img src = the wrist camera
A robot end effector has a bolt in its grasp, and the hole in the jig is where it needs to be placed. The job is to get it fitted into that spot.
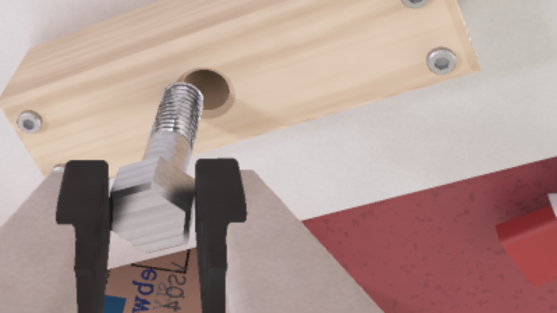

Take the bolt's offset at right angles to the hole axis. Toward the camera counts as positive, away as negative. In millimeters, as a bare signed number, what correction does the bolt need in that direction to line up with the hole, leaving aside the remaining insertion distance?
1.1
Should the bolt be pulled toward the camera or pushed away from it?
pulled
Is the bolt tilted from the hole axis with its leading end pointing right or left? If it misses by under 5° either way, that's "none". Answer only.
none
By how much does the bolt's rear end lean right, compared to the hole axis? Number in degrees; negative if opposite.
-1
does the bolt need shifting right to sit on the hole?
yes
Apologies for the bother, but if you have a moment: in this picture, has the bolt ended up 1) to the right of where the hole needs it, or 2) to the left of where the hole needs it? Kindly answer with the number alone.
2
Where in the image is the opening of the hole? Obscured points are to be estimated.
(204, 93)
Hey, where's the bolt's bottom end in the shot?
(183, 98)
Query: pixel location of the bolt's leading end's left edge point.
(163, 93)
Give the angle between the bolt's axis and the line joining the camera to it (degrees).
35
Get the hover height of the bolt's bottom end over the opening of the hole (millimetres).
1.7
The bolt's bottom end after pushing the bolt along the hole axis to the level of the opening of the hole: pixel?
(184, 93)
